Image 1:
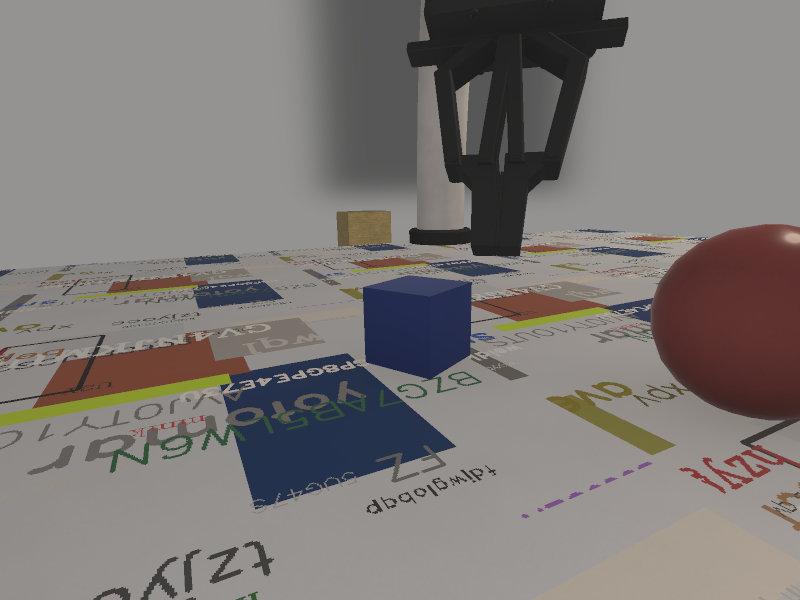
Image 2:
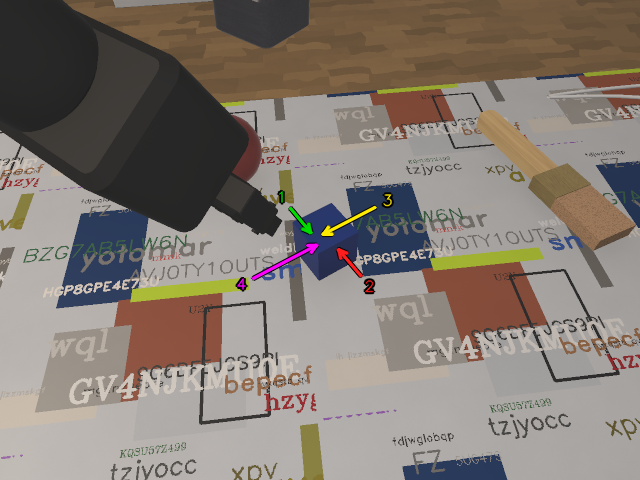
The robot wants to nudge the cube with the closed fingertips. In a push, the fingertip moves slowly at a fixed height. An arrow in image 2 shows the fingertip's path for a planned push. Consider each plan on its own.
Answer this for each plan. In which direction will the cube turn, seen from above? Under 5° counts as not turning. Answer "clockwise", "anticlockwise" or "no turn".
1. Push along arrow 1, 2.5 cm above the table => anticlockwise
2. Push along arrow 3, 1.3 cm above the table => anticlockwise
